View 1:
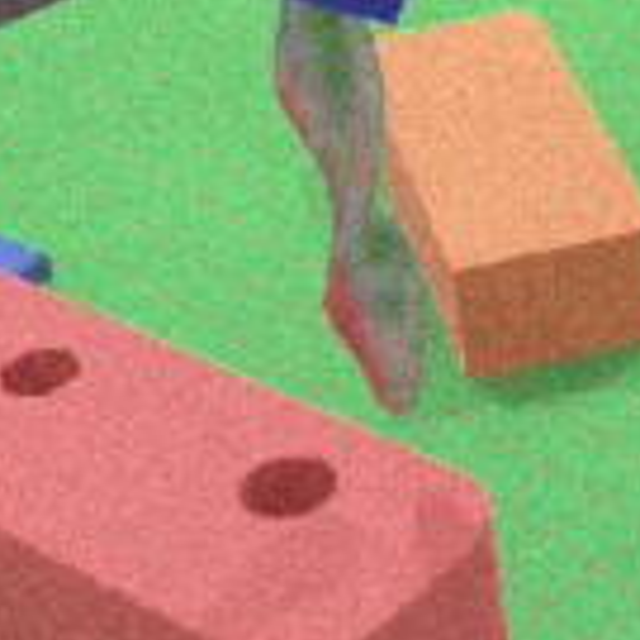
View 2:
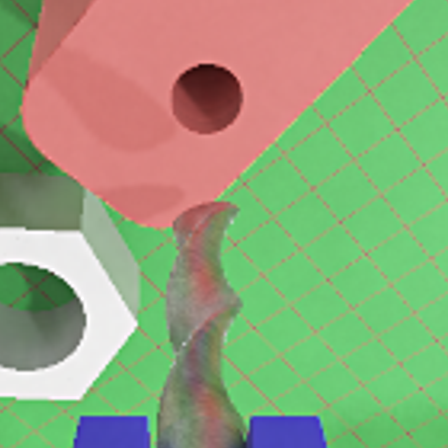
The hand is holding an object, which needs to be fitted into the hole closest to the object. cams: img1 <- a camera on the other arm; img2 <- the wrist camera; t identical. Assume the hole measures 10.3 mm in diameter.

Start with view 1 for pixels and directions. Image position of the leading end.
(392, 387)
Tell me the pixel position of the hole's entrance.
(287, 486)
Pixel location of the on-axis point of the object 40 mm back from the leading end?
(318, 37)
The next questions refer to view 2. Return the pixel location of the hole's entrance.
(206, 99)
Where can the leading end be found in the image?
(205, 217)
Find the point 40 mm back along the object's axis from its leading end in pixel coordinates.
(202, 388)
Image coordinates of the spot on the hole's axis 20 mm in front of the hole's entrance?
(211, 167)
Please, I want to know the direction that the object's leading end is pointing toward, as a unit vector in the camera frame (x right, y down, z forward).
[0.04, -0.67, 0.74]
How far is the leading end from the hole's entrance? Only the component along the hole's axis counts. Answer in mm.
11.3 mm
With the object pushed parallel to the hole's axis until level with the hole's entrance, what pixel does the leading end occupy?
(203, 178)
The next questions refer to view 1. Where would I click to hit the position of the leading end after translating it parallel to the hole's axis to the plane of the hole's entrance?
(406, 475)
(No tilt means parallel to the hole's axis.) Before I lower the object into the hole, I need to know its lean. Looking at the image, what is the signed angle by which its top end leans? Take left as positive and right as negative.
2°
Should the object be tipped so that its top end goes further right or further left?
right
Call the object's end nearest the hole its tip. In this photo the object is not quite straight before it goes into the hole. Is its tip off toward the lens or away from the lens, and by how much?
Away from the lens, 2°
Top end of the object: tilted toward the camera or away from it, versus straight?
Toward
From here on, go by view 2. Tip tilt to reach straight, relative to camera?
2° toward the camera.
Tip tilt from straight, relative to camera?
2° away from the camera.
